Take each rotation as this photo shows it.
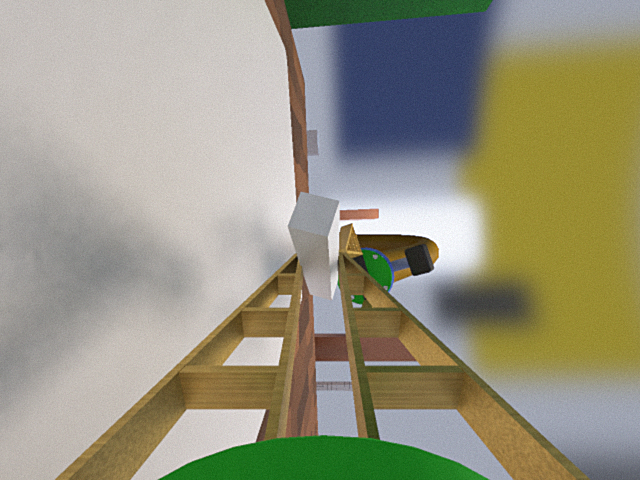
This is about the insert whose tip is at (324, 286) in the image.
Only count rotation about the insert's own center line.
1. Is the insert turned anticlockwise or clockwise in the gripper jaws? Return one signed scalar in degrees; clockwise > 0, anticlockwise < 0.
17
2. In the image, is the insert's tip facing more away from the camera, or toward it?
Away
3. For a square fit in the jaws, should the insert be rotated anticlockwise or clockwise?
Anticlockwise
